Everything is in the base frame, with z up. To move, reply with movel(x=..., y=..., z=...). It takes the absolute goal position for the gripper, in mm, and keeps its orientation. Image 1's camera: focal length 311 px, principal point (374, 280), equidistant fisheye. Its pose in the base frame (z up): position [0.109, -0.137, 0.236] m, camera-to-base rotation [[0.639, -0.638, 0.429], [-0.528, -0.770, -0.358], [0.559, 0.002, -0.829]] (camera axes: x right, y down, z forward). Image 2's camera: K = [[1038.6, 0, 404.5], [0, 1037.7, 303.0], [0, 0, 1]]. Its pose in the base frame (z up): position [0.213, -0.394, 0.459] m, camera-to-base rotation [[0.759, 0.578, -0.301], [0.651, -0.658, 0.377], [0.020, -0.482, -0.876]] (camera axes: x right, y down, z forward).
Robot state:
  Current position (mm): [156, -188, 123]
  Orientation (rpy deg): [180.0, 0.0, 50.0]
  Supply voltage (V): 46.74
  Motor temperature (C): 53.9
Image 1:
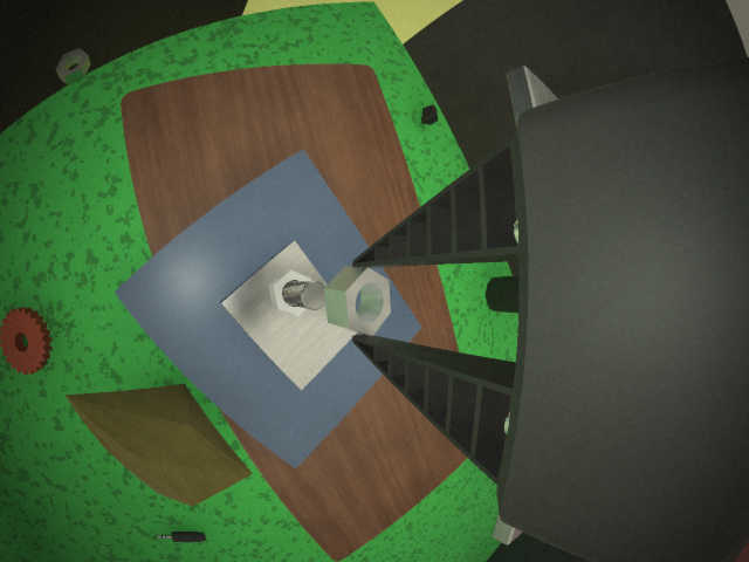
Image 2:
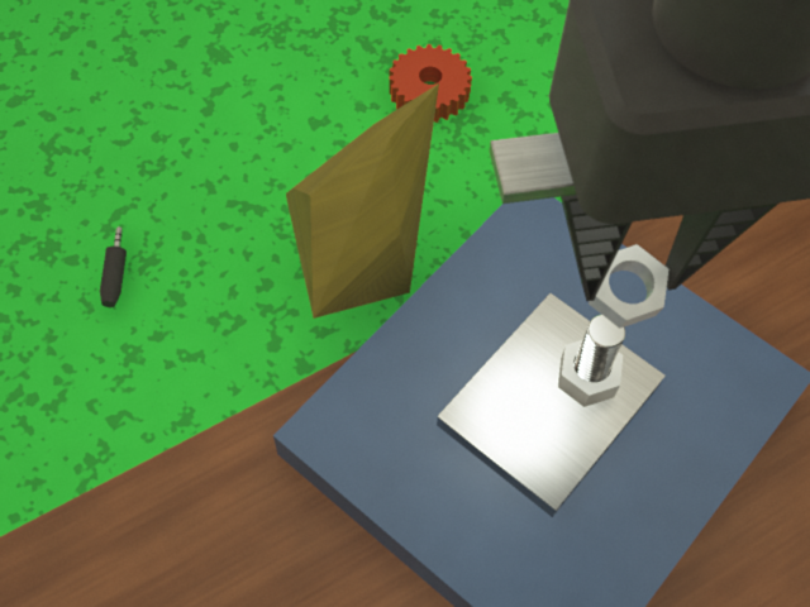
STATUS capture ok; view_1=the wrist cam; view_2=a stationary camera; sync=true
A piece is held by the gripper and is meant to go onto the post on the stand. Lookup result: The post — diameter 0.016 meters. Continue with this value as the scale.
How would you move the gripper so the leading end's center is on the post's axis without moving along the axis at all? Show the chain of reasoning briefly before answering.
Now at [156, -188, 123]
Move by [-1, 1, 0]
x: 156 - 1 = 155
y: -188 + 1 = -187
z: 123 + 0 = 123
Answer: movel(x=155, y=-187, z=123)

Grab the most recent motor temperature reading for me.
53.9 C

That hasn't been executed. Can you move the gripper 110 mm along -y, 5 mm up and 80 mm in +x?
movel(x=236, y=-298, z=128)
